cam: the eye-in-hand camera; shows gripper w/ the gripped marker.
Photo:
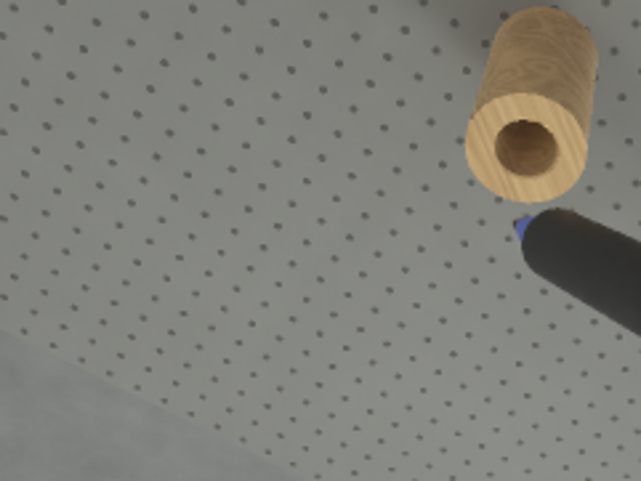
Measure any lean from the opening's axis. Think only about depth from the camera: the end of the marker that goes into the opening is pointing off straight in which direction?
Away from the camera

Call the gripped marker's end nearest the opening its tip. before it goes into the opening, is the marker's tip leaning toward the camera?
no

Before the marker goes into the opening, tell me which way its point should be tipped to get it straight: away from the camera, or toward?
Toward

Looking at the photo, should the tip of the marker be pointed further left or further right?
It should be pointed further right.

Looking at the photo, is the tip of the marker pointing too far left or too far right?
It's pointing too far left.

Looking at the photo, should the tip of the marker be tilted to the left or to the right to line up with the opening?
To the right.

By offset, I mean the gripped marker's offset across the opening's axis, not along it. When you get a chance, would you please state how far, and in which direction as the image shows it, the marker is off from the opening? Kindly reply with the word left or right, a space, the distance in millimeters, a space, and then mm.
right 1 mm

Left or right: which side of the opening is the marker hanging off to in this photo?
right

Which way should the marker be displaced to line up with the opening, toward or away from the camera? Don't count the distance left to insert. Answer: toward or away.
toward

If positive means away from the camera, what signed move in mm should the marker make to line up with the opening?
-2 mm
